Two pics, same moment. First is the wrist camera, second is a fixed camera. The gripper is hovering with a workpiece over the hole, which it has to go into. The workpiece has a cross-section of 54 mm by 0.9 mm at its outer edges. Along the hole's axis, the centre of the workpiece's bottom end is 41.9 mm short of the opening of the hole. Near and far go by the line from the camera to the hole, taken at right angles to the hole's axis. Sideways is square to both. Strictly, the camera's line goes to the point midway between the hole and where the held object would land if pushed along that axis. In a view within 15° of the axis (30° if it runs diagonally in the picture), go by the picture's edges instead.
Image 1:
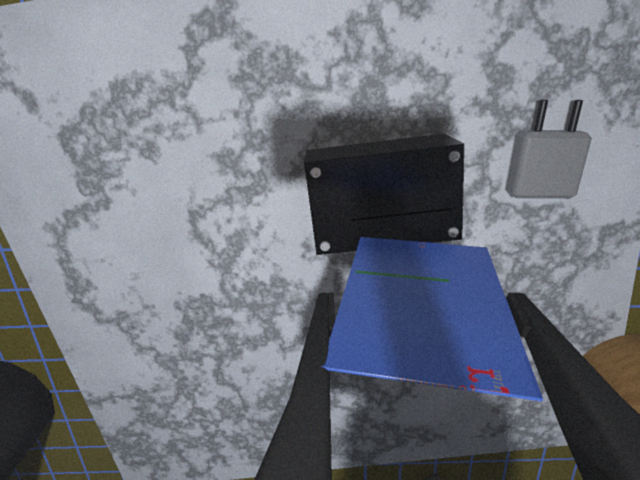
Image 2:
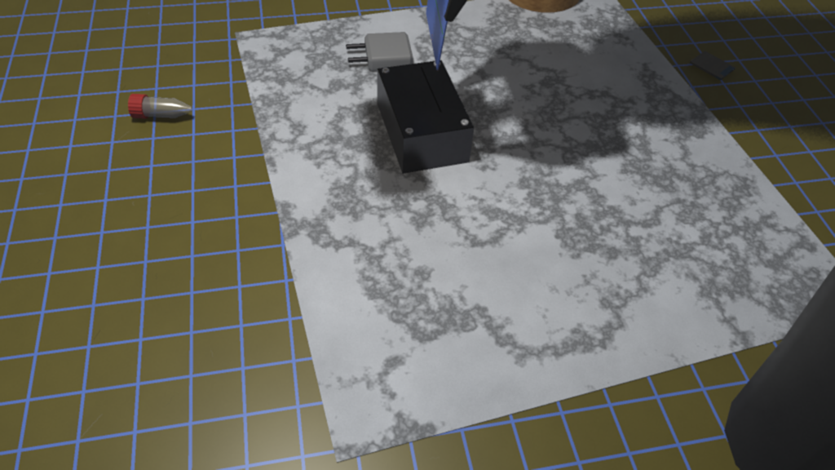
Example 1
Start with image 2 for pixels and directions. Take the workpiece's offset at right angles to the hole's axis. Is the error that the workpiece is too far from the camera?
Yes

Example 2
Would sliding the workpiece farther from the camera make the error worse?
Yes

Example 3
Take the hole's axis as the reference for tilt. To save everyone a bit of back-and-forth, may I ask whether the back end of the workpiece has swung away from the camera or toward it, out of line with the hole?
Toward

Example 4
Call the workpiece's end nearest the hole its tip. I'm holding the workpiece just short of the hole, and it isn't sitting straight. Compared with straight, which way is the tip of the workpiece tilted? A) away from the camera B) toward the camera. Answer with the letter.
A

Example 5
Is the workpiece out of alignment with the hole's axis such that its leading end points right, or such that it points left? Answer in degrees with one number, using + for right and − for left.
-4

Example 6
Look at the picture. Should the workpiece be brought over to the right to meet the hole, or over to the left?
right

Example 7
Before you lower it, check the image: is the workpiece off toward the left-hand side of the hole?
Yes

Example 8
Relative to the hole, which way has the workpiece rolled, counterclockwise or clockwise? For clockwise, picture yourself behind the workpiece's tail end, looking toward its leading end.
Clockwise

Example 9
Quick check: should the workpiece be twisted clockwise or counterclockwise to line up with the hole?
counterclockwise

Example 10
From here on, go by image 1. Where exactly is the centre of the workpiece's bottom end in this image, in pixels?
(421, 242)

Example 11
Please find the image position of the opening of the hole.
(400, 214)

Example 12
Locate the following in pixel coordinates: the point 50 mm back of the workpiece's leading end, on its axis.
(424, 305)

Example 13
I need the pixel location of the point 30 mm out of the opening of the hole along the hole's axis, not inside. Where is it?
(412, 235)

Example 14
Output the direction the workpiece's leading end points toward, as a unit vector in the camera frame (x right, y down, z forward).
[0.21, -0.41, 0.89]

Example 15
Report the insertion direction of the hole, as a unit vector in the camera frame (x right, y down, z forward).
[0.00, -0.39, 0.92]

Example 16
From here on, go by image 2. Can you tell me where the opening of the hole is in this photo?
(430, 88)

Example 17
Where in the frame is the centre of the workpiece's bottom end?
(431, 41)

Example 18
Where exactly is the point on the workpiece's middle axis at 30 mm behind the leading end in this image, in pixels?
(437, 9)

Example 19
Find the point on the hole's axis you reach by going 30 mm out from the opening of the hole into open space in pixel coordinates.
(433, 56)

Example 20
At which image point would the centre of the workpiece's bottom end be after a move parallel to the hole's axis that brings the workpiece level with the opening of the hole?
(428, 87)

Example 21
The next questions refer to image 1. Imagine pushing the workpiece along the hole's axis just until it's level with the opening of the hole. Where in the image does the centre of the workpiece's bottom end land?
(403, 211)
